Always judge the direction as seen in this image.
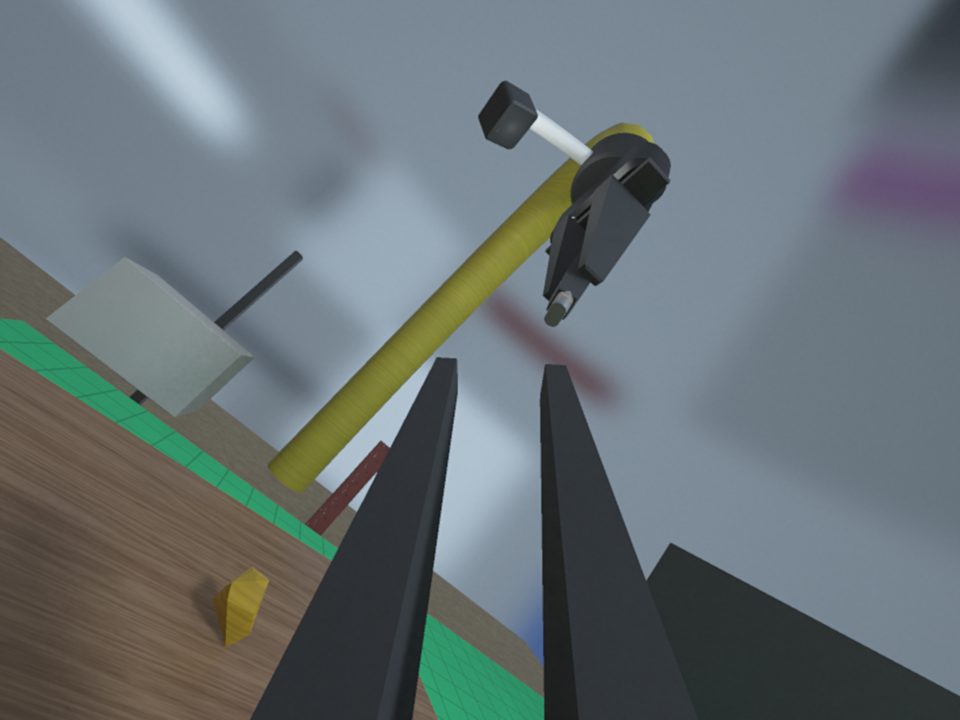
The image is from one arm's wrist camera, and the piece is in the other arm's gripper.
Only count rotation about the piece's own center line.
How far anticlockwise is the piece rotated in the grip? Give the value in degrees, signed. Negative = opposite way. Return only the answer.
+19

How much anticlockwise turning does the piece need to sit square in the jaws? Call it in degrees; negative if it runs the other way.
-19
